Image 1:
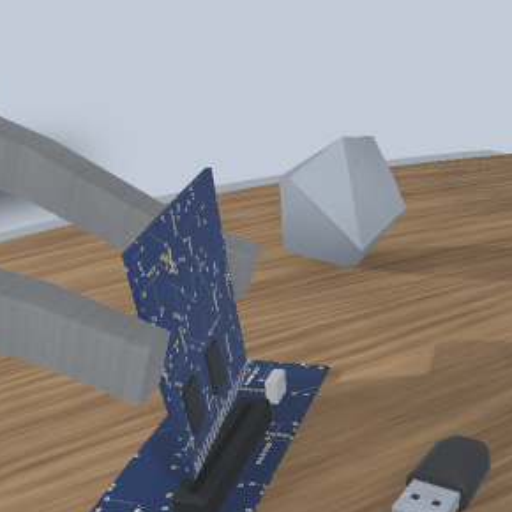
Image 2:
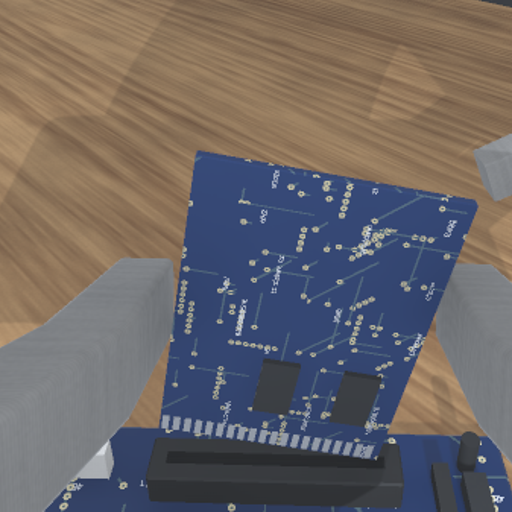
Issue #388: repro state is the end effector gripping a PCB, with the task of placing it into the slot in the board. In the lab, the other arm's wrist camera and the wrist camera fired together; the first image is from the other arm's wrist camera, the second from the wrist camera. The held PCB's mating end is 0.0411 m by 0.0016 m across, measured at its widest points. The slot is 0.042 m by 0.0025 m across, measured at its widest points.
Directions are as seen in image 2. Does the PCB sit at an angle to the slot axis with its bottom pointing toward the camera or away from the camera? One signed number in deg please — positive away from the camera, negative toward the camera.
2
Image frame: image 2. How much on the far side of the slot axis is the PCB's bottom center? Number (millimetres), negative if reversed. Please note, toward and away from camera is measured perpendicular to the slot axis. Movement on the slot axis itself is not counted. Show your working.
Image 2: bottom at (268, 441), slot at (275, 459)
Image 1: bottom at (221, 420), slot at (224, 443)
Let g be the gap along the axis, d the offset away from image 2's camera, and s the offset to the right in image 2
s ≈ -1.2 mm
In image 2 it looks 3.2 mm out along the axis: 0.58 g + 0.81 d + 0.01 s = 3.2
In image 1 it looks 5.8 mm out along the axis: 0.84 g - 0.2 d - 0.5 s = 5.8
Solving: g = 6.1 mm, d = -0.4 mm
Final answer: -0.4
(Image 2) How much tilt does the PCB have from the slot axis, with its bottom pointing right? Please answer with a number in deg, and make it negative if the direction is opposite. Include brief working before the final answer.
Bottom at (268, 441)
50 mm back along its center line: (325, 227)
If it were straight, that would be at (263, 219)
The difference has a component of 62.0 px right
At about 6.68 px/mm, that's 62.0 / 6.68 = 9.3 mm
Its upper end leans asin(9.3 / 50) = 11° that way, so its bottom points left
Final answer: -11
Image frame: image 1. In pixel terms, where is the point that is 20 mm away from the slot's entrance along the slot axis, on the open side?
(215, 374)
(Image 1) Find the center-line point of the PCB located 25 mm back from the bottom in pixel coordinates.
(200, 339)
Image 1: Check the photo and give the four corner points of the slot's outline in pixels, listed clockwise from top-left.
(247, 402), (255, 403), (197, 493), (187, 492)
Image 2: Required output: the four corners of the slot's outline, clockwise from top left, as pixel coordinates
(168, 451), (384, 456), (385, 468), (165, 462)
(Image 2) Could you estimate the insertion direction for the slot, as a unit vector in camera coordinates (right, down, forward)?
[0.00, 0.88, 0.47]
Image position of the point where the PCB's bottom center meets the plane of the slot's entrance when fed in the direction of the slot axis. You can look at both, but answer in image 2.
(269, 462)
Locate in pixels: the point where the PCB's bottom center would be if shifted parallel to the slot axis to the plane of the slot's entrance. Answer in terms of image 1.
(224, 441)
